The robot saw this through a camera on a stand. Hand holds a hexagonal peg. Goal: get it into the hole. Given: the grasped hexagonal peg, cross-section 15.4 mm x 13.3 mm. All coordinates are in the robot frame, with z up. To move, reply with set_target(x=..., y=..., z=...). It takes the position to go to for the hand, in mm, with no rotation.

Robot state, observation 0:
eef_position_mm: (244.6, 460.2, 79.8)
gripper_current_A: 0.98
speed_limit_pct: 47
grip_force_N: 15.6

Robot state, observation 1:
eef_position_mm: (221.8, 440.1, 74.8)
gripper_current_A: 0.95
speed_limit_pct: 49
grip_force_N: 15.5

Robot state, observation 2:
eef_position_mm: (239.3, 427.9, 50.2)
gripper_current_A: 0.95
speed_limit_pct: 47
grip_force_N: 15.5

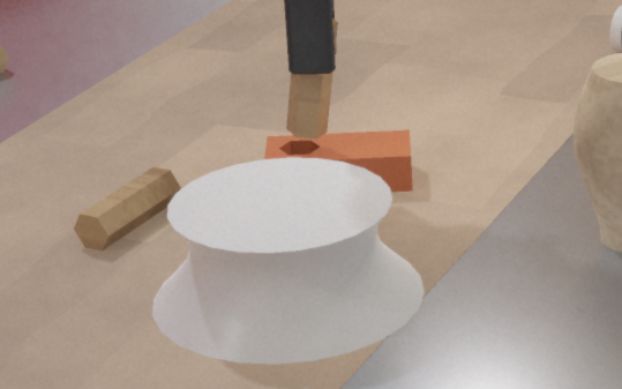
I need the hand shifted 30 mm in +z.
set_target(x=239.3, y=427.9, z=80.2)
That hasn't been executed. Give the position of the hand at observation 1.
(221.8, 440.1, 74.8)
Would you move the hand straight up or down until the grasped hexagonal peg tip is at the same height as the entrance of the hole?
set_target(x=239.3, y=427.9, z=42.5)
